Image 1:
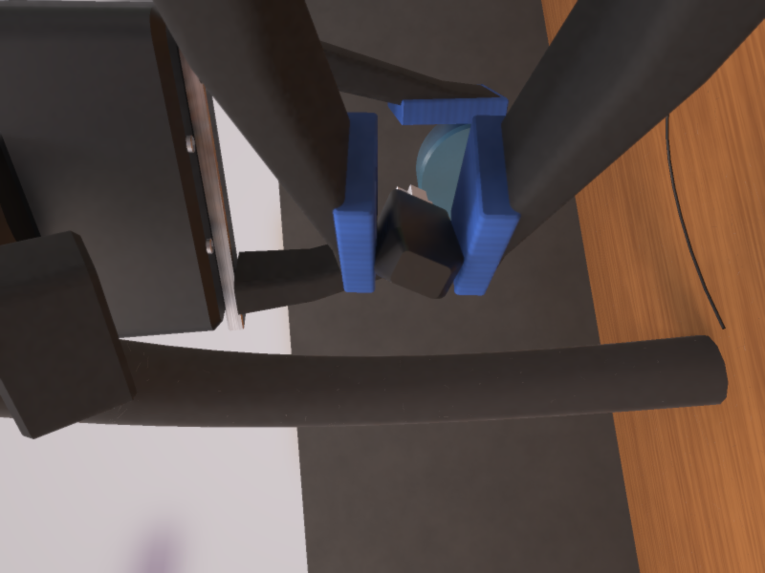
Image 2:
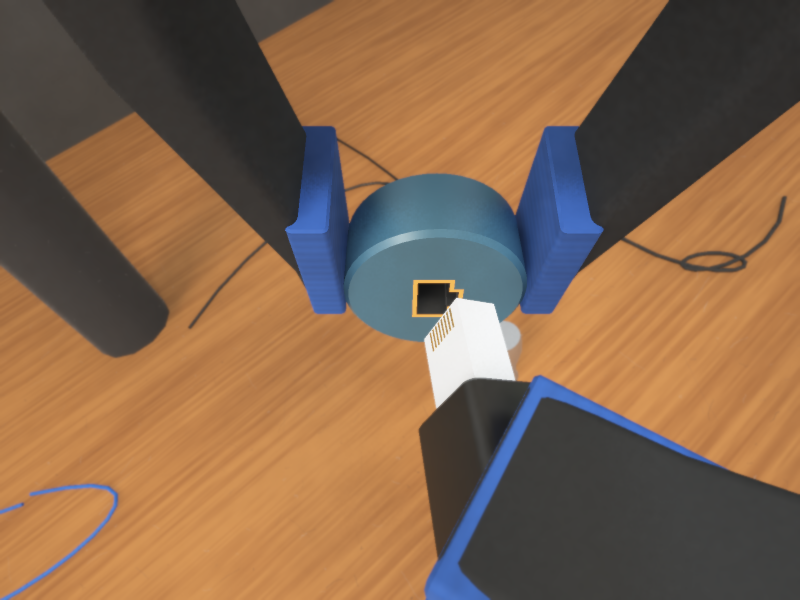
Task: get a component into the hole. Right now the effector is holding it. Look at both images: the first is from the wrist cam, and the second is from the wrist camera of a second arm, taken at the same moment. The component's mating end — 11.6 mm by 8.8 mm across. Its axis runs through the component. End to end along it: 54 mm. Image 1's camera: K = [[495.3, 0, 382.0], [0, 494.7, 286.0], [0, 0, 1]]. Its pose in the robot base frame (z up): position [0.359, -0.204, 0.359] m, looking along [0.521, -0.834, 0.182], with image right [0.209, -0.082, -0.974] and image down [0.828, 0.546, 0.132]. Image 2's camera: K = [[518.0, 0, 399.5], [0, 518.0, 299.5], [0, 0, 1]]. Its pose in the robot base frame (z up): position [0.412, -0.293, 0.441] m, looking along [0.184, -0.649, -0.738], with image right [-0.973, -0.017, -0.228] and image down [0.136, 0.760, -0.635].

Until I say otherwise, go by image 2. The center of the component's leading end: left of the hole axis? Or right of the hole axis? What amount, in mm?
Right, 4 mm

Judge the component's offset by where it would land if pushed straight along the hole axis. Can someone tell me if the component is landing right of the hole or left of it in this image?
It's landing right of it.

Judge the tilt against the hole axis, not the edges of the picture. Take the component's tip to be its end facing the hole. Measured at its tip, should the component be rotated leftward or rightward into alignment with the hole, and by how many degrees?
Rightward, 7°

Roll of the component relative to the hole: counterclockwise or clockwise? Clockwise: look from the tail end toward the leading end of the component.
Clockwise

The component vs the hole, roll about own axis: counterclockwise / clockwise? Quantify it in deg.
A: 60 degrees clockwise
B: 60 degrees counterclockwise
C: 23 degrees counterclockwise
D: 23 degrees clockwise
D

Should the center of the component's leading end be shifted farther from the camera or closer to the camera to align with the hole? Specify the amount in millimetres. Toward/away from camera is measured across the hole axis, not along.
Farther, 25 mm

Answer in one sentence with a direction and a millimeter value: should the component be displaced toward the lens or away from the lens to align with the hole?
It should be displaced 25 mm away from the lens.
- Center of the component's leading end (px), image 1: (410, 203)
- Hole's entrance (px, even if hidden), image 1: (480, 184)
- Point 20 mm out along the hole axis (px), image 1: (490, 207)
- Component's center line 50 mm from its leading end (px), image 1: (419, 268)
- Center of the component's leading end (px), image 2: (457, 320)
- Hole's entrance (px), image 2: (432, 299)
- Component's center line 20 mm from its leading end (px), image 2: (484, 440)
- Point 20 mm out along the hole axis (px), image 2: (436, 378)
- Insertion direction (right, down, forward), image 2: [0.00, -0.81, 0.59]
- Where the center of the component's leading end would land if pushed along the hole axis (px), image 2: (449, 219)
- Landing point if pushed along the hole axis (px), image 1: (407, 177)

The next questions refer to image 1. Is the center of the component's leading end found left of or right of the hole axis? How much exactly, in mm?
Left, 23 mm

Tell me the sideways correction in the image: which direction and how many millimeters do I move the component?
Right, 23 mm
